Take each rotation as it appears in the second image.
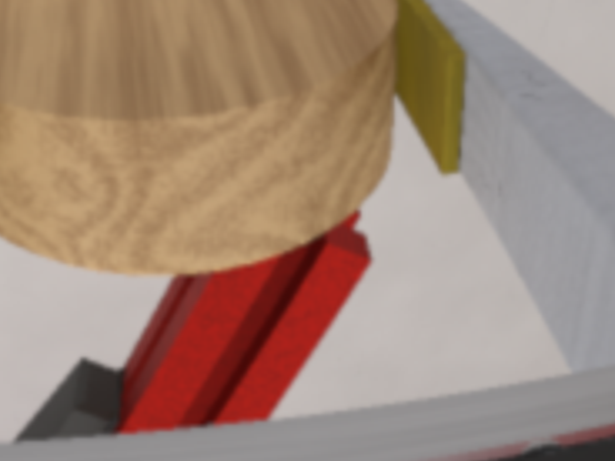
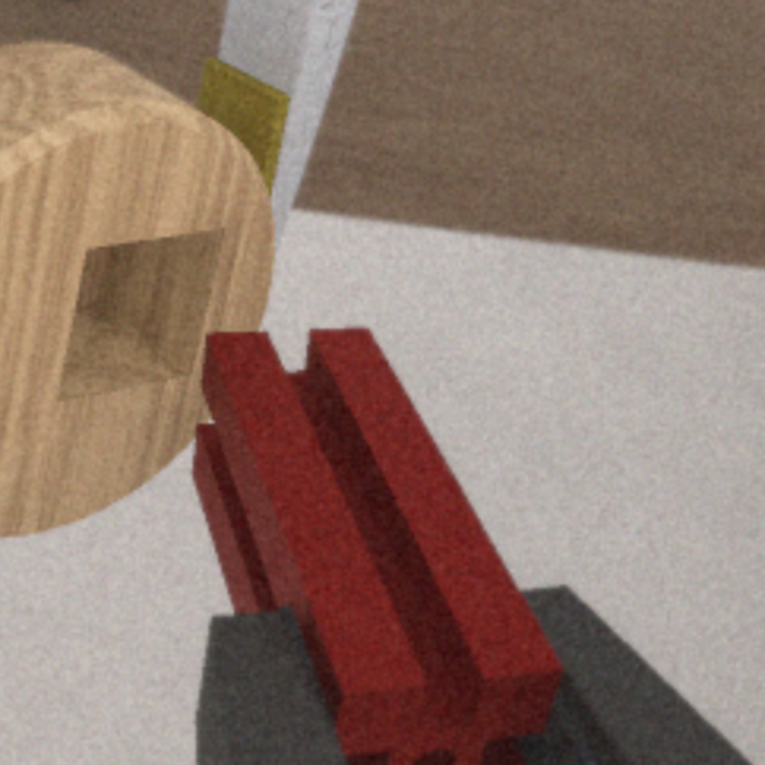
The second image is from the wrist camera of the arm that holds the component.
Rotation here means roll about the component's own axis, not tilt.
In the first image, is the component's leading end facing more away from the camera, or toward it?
toward
